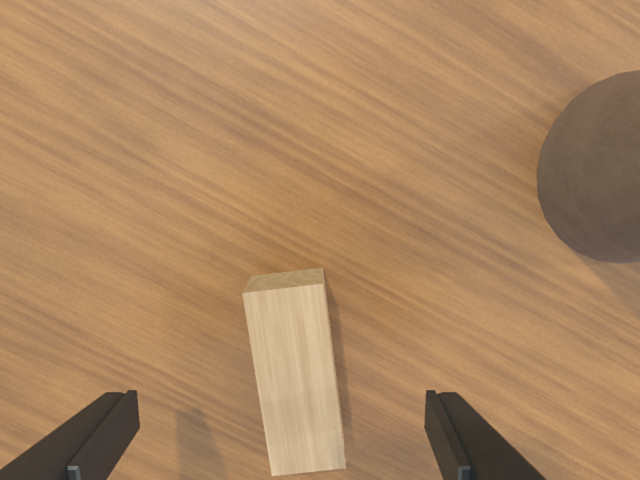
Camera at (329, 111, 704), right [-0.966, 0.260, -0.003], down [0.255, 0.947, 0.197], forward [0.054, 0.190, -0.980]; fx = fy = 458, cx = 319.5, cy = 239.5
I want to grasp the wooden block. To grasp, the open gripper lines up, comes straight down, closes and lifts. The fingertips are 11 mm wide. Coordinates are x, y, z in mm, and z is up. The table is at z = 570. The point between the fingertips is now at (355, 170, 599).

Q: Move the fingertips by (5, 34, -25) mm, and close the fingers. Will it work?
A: No.

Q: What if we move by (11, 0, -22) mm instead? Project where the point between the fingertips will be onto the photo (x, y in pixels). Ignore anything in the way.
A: (252, 376)

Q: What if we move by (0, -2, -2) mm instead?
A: (280, 397)
